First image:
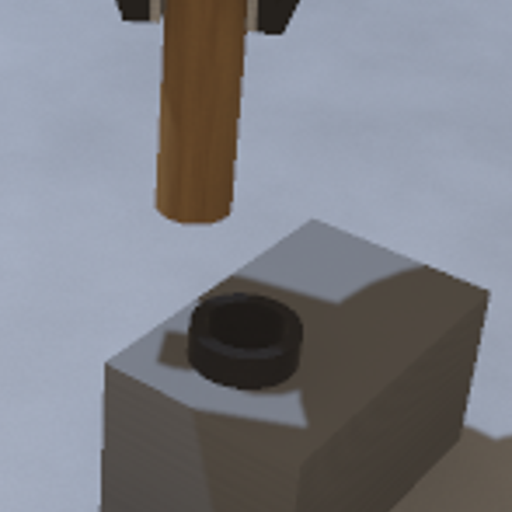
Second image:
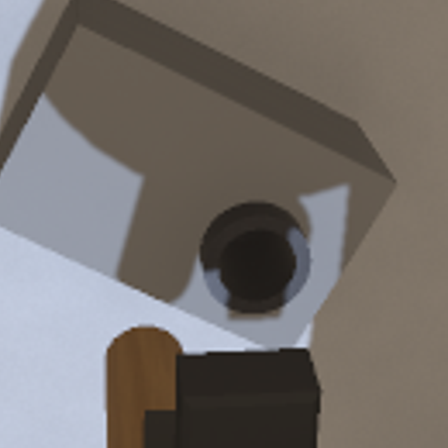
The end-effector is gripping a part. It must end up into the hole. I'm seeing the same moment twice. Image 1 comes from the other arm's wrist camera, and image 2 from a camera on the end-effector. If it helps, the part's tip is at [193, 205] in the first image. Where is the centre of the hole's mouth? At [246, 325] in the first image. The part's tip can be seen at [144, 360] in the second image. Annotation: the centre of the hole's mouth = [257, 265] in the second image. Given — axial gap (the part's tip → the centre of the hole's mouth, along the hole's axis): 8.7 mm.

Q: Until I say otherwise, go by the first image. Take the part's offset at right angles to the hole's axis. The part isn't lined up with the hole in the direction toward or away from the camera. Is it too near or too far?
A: Too far
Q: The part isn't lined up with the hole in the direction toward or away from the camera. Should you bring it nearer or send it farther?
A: Nearer
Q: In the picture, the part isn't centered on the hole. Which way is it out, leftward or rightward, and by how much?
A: Leftward, 9.4 mm
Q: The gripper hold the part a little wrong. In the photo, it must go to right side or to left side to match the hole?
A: Right side
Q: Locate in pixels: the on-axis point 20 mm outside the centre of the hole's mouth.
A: [257, 207]
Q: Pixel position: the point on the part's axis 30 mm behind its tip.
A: [205, 25]
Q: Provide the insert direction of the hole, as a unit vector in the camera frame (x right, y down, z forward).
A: [-0.06, 0.84, 0.53]
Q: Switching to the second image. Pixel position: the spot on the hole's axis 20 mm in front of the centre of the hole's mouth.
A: [276, 327]
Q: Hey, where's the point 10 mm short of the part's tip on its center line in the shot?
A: [147, 395]
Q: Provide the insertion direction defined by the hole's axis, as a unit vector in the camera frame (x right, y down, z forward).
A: [0.07, -0.25, 0.97]
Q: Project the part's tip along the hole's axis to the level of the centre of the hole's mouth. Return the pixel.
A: [142, 332]
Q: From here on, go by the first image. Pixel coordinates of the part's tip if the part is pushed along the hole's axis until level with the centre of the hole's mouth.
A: [190, 253]
